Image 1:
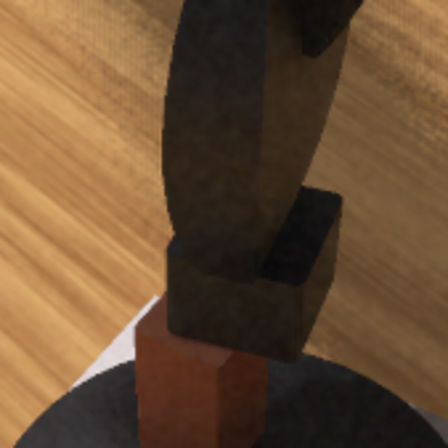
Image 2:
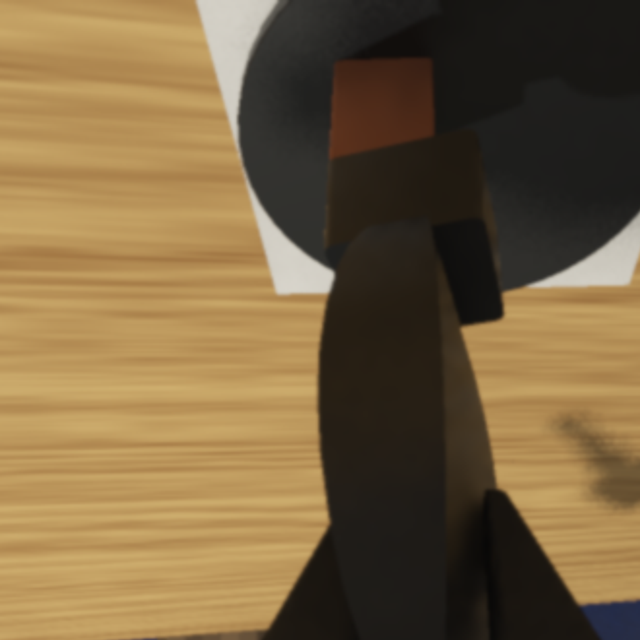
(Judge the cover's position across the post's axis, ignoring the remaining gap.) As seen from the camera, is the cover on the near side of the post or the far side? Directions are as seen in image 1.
far

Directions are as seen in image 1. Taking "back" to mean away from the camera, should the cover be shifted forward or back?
forward

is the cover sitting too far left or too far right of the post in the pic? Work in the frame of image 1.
too far right

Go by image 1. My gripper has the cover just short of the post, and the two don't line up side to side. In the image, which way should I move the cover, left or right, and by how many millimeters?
Left, 9.7 mm

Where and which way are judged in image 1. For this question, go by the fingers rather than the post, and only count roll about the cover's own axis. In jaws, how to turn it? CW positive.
+12°

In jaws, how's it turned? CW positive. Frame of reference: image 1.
-12°

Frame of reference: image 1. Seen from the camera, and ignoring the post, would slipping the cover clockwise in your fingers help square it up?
Yes

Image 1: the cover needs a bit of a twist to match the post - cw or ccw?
cw

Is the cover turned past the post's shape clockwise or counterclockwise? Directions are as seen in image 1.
counterclockwise
